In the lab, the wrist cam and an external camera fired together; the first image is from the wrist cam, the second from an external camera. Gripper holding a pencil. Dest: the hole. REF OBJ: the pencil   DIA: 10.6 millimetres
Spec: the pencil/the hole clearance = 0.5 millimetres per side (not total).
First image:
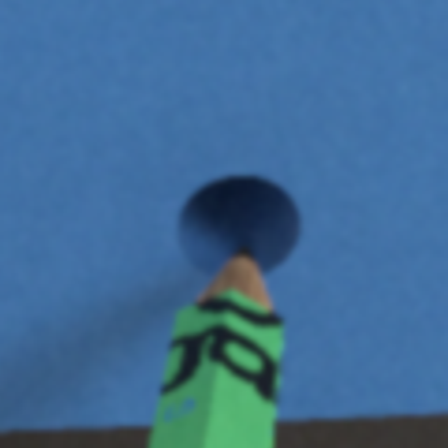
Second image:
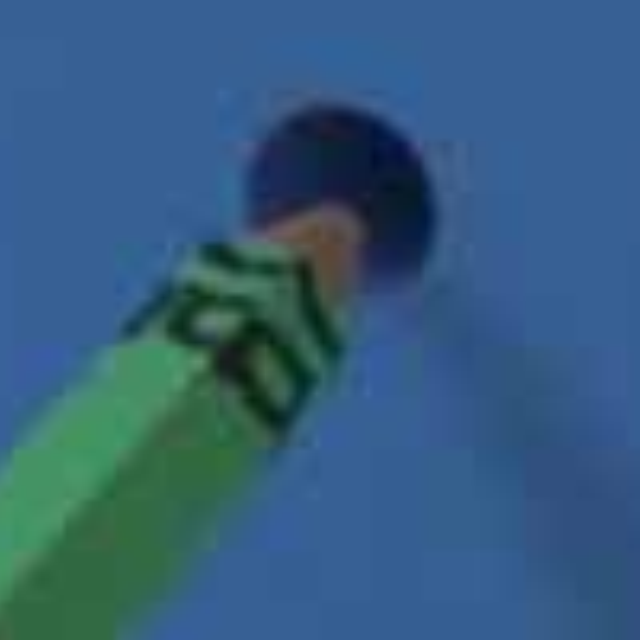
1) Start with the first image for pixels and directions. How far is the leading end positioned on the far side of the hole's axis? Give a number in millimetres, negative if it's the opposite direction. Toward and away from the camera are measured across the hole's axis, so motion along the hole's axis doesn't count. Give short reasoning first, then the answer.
The first image: leading end at (244, 250), hole at (238, 228)
The second image: leading end at (361, 205), hole at (340, 205)
Let g be the gap along the axis, d the offset away from the first image's camera, and s the offset to the right in the first image
s ≈ 0.2 mm
In the first image it looks 2.1 mm out along the axis: 0.54 g + 0.84 d = 2.1
In the second image it looks -0.9 mm out along the axis: 0.46 g - 0.79 d - 0.4 s = -0.9
Solving: g = 1.2 mm, d = 1.7 mm
=> 1.7
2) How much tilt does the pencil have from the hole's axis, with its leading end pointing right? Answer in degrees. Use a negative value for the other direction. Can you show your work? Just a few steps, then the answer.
Leading end at (244, 250)
20 mm back along its center line: (223, 379)
If it were straight, that would be at (267, 379)
The difference has a component of 43.6 px left
At about 11.9 px/mm, that's 43.6 / 11.9 = 3.7 mm
Its tail end leans asin(3.7 / 20) = 11° that way, so its leading end points right
=> 11
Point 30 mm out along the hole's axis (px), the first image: (274, 427)
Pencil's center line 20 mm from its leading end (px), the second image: (216, 376)
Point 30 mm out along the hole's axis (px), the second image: (102, 365)
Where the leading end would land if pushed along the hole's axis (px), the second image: (368, 200)
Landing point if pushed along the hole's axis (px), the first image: (243, 244)
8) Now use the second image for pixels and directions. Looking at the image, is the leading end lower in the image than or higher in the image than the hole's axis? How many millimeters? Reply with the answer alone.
0.5 mm higher
